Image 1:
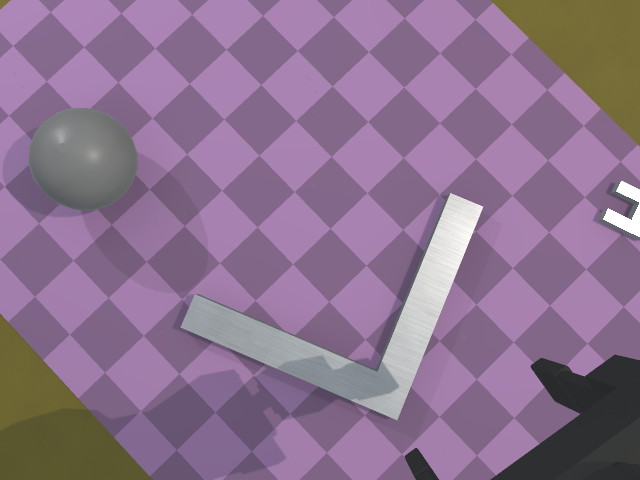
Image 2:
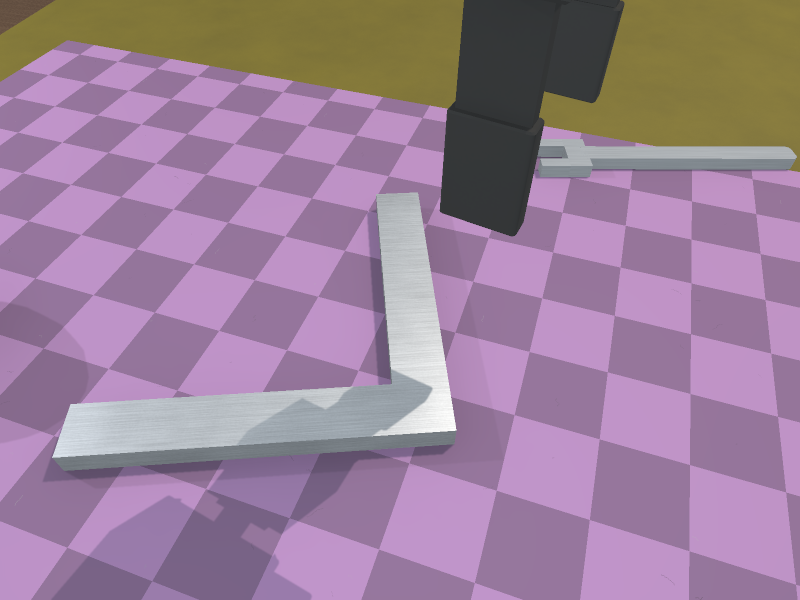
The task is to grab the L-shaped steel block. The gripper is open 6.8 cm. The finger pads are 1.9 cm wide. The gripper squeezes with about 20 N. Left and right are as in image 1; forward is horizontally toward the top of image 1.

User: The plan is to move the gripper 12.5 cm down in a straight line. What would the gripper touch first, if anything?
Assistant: The L-shaped steel block
